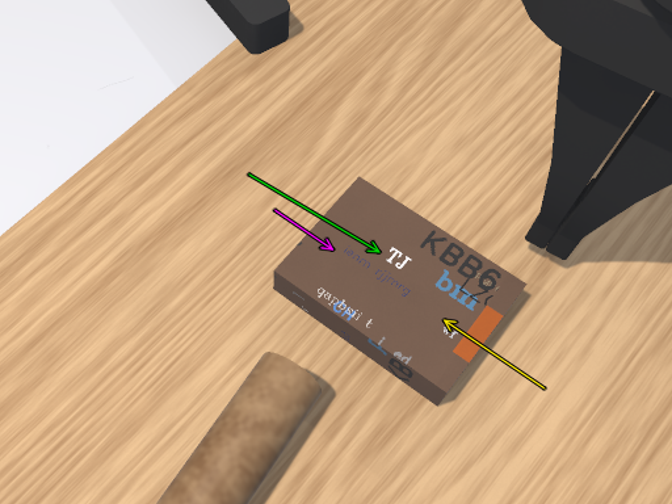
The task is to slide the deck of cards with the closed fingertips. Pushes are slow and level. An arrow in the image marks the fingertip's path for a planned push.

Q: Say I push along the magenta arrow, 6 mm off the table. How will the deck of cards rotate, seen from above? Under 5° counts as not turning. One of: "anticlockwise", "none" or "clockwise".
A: none
